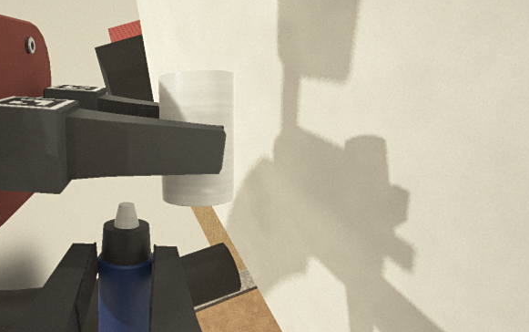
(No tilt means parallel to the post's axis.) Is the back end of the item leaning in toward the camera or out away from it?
away
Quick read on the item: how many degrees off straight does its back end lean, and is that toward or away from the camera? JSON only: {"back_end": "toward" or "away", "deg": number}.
{"back_end": "away", "deg": 2}
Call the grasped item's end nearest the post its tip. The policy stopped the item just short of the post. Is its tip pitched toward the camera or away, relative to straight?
Its tip is pitched toward the camera.
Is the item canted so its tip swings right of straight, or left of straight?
Right
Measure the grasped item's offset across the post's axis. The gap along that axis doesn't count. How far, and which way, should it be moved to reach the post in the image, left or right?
21.1 mm left
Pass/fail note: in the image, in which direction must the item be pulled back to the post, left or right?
Left
